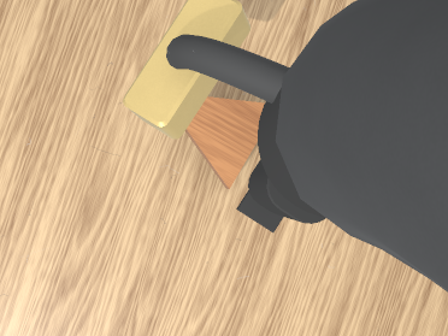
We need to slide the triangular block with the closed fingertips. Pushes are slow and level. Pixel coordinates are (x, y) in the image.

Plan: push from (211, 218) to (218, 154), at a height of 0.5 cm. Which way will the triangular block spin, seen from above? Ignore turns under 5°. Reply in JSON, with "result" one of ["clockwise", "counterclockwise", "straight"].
{"result": "counterclockwise"}
